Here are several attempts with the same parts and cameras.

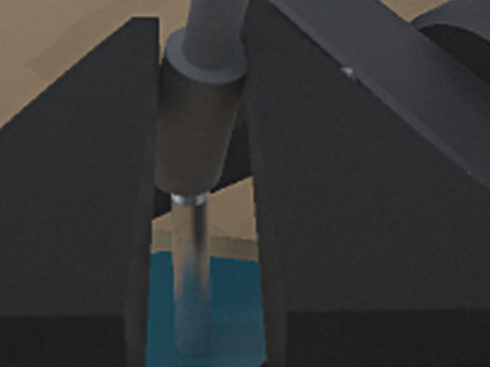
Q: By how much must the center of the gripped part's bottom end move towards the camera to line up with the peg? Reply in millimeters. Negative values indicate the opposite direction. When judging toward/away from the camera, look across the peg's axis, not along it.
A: -0.9
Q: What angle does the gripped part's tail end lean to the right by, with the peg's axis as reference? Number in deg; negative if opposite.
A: 11
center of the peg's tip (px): (190, 187)
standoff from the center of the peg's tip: 6.0 mm

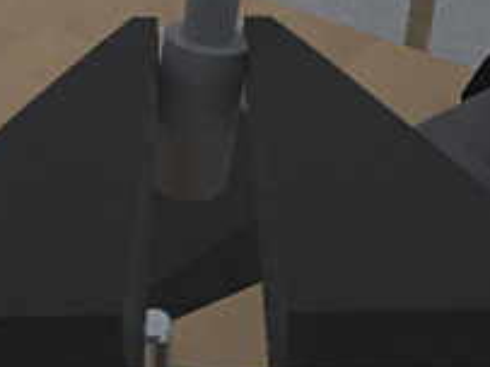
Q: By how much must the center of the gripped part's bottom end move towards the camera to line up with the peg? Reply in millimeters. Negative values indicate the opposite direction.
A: 2.2
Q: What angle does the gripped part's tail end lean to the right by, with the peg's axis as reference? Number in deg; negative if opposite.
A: 6
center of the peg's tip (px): (154, 322)
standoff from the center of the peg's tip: 27.8 mm
